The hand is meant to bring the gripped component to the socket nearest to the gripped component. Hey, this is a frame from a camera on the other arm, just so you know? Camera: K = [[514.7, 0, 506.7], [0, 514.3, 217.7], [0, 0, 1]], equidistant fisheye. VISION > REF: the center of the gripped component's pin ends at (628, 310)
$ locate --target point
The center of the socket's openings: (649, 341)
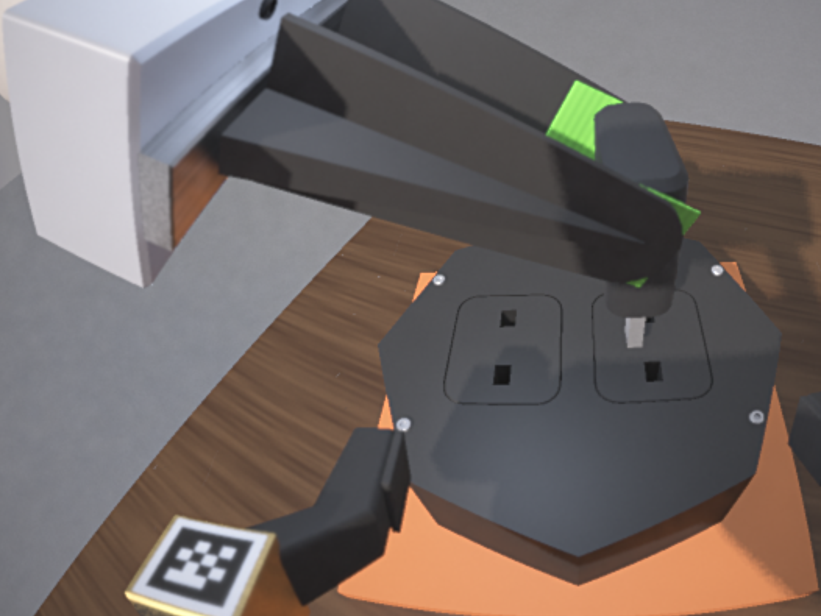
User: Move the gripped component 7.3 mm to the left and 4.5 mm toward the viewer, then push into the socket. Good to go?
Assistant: No. That move goes the wrong way. Turn the gripped component 2° clockwise, as seen from its tail end. Shift the gripped component 7.3 mm to the right and 4.5 mm toward the viewer. Then push it straight in.

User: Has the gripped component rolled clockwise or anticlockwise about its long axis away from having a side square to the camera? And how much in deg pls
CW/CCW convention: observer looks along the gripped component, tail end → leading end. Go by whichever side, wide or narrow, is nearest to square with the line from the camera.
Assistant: anticlockwise, 10°
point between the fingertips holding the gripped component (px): (652, 197)
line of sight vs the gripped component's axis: 42°
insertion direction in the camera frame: [0.12, 0.79, 0.61]
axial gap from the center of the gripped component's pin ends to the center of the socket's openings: 8.1 mm
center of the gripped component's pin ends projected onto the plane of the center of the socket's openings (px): (627, 328)
